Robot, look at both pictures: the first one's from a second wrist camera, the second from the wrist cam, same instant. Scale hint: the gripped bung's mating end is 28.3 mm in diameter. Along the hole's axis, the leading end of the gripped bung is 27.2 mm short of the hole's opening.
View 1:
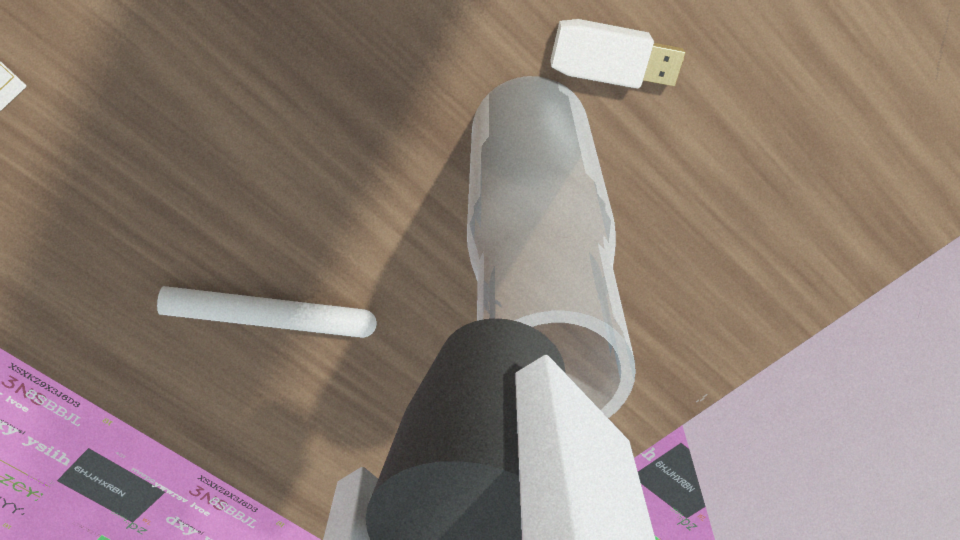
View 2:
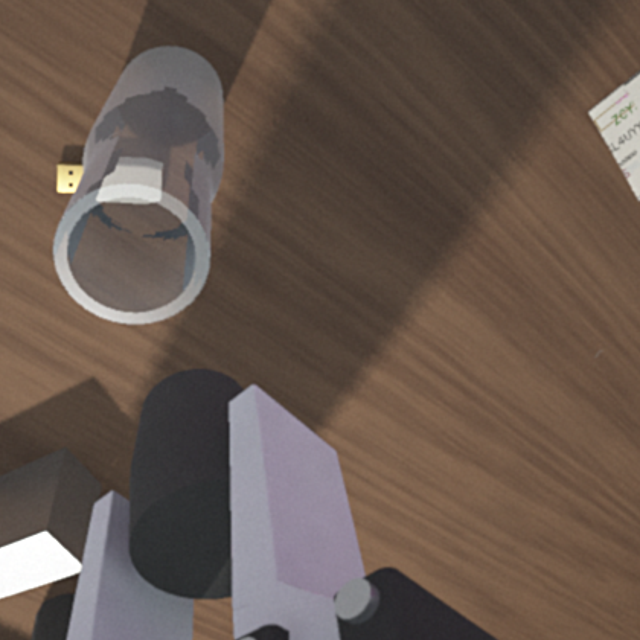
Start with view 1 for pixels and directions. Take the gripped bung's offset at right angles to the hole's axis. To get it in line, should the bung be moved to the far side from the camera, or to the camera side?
To the far side from the camera, 24.5 mm.
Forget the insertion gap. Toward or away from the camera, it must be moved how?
Away from the camera
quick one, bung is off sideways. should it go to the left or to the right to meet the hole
to the right
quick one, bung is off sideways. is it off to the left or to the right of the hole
to the left
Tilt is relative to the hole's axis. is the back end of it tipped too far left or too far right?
left
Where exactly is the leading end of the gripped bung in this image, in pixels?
[501, 369]
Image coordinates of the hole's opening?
[555, 376]
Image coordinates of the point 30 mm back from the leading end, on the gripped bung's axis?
[476, 500]
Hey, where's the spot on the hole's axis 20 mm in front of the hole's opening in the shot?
[561, 440]
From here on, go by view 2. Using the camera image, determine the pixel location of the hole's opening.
[130, 257]
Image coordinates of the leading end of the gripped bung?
[195, 414]
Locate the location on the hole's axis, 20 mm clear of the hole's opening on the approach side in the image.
[120, 303]
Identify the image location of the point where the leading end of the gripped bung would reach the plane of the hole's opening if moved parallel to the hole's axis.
[198, 340]
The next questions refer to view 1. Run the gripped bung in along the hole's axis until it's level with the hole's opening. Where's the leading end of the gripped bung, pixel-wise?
[500, 285]
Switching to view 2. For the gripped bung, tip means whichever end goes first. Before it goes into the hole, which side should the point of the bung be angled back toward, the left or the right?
It should be angled back toward the right.
